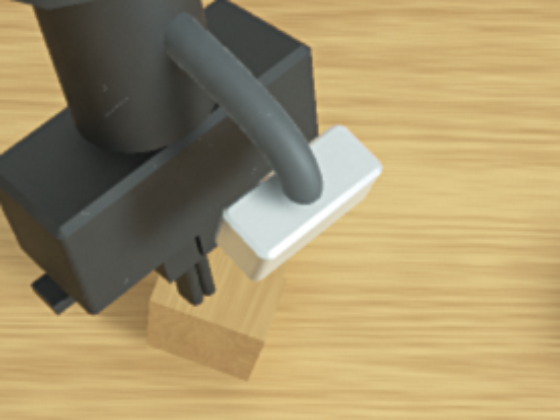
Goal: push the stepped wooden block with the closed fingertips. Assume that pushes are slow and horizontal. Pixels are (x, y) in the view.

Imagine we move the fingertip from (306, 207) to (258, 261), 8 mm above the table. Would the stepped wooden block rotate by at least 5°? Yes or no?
No
